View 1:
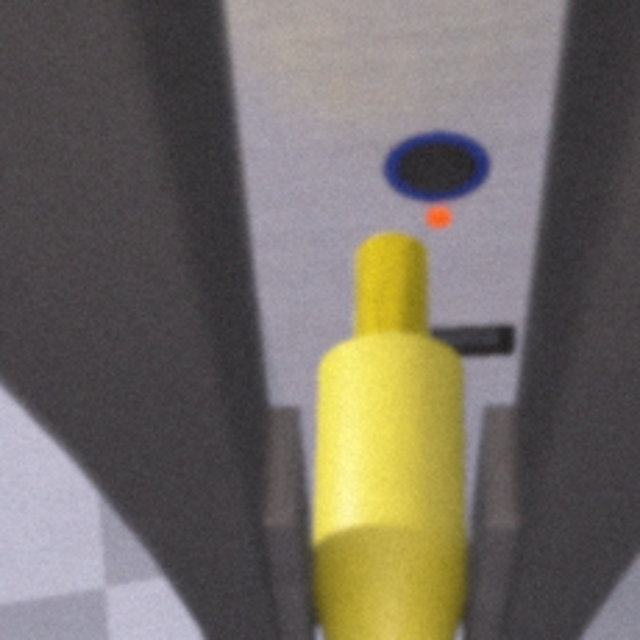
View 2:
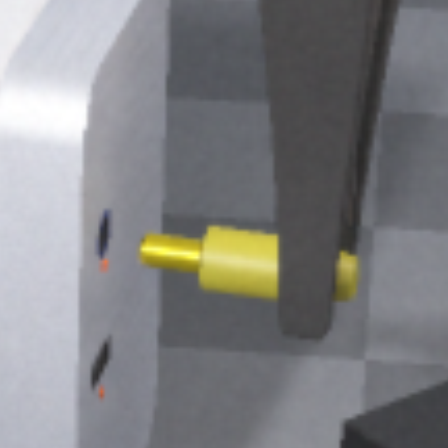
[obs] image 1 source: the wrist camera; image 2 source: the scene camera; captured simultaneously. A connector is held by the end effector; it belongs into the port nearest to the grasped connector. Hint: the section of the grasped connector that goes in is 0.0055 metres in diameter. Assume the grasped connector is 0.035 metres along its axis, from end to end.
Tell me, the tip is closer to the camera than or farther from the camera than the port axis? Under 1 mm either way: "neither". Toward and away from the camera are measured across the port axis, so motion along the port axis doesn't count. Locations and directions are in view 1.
neither
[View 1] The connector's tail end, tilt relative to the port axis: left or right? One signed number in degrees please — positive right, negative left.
0
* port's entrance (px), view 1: (436, 167)
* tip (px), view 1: (392, 247)
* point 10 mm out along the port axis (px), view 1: (437, 277)
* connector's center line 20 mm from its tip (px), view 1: (390, 484)
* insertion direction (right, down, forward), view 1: [0.05, -0.92, 0.40]
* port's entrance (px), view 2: (104, 233)
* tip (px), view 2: (141, 248)
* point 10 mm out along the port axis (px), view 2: (163, 242)
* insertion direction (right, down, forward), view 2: [-0.96, -0.13, 0.23]
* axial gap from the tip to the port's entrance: 7.2 mm
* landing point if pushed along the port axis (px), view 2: (99, 242)
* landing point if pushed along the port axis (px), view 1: (392, 169)
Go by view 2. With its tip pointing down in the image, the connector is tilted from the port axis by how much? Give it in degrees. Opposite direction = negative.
0
